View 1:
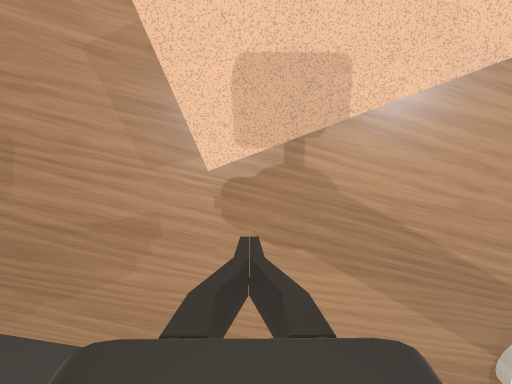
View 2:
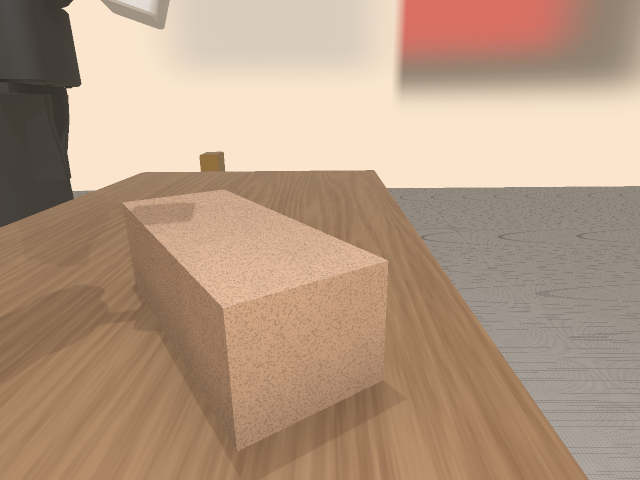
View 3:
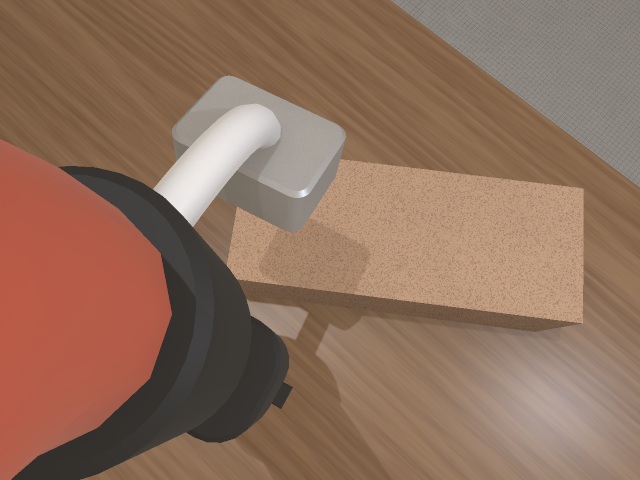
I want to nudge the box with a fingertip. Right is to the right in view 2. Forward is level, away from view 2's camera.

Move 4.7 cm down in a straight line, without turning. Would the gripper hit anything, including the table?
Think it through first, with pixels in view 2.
Path of the gripper's tip: (53, 179) to (67, 242)
Height above the table: 9.4 cm to 4.7 cm
Nothing is in the way.
Answer: No.
